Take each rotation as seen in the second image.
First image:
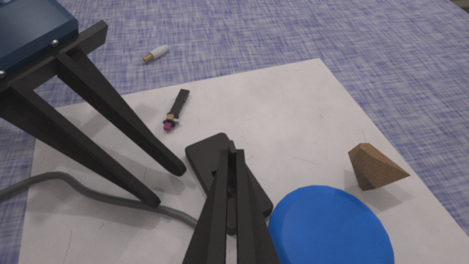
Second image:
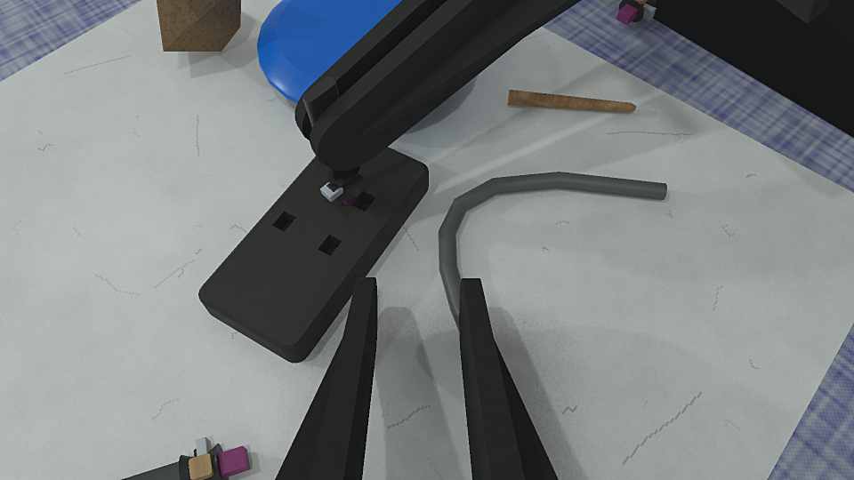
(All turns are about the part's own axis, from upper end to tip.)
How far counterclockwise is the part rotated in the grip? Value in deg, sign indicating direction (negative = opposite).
14.7

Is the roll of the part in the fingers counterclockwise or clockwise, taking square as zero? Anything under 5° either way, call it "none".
counterclockwise
